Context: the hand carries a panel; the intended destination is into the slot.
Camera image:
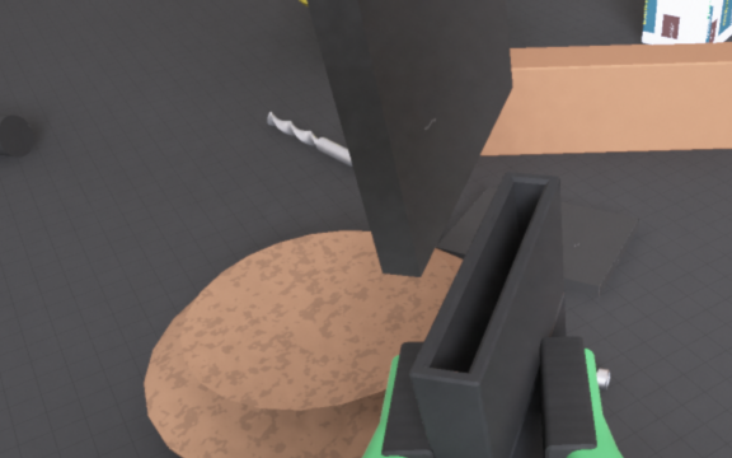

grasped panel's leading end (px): [457, 168]
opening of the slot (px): [493, 261]
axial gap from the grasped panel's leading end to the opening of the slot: 19.0 mm
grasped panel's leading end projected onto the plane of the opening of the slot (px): [474, 279]

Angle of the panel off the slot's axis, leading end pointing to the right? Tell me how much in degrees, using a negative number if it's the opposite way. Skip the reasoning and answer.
0

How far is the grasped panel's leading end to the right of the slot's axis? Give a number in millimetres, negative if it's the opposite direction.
-3.3

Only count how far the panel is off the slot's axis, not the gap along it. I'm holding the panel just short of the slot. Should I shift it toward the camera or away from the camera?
I should shift it away from the camera.

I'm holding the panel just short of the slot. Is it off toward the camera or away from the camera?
It's off toward the camera.

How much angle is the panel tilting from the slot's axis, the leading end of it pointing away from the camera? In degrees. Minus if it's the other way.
0

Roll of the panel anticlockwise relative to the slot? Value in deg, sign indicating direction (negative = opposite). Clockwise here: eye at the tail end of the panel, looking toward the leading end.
1
